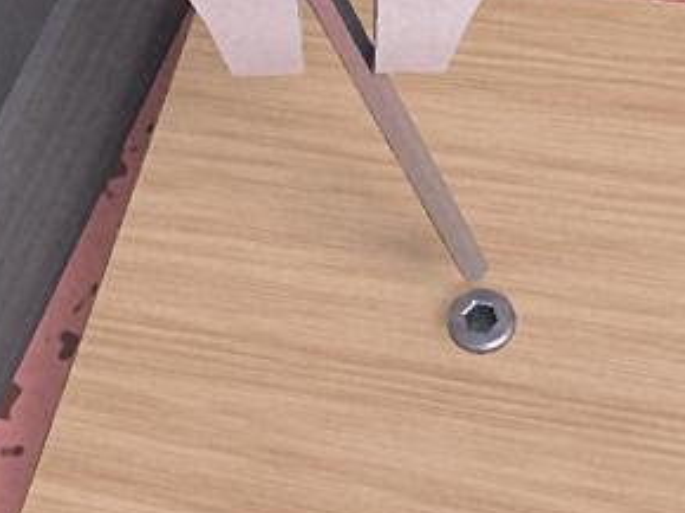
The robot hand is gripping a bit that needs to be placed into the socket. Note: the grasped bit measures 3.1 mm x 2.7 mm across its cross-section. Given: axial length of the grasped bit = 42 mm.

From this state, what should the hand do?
Tilt the bit's top 12 degrees right and 12 degrees closer to the camera, pivoting on its tip. Turn it 17 degrees clockwise, as seen from its top. Shift the bit 3 mm closer to the camera. Then push it straight in.
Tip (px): x=475, y=271
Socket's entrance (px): x=480, y=317
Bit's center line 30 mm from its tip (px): x=362, y=64
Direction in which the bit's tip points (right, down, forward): [0.39, 0.50, 0.78]
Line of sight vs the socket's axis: 25 degrees
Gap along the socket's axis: 4 mm
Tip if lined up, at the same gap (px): x=478, y=301
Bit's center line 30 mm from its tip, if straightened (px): x=446, y=103
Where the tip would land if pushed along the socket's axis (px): x=478, y=287
